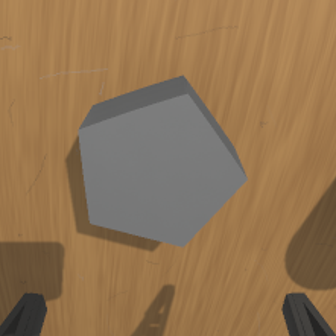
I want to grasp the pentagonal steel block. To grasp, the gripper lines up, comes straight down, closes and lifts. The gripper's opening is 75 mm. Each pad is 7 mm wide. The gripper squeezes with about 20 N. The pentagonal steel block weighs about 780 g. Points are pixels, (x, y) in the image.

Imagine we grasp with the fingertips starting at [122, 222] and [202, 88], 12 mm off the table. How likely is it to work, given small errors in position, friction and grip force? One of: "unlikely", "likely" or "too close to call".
likely
